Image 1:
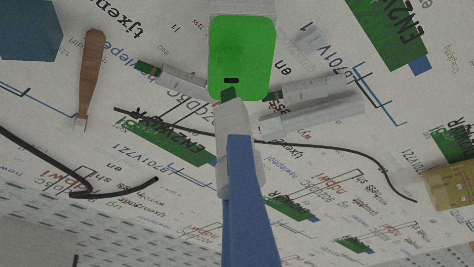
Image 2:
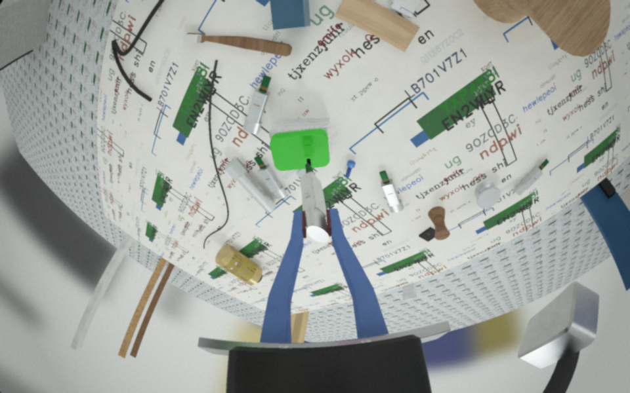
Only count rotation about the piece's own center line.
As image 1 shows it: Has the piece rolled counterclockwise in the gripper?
yes
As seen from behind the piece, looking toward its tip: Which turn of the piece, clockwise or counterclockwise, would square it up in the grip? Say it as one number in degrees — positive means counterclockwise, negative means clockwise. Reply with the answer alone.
-30
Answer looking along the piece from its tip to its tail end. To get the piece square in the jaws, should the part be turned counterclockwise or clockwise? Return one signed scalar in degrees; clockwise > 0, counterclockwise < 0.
-30
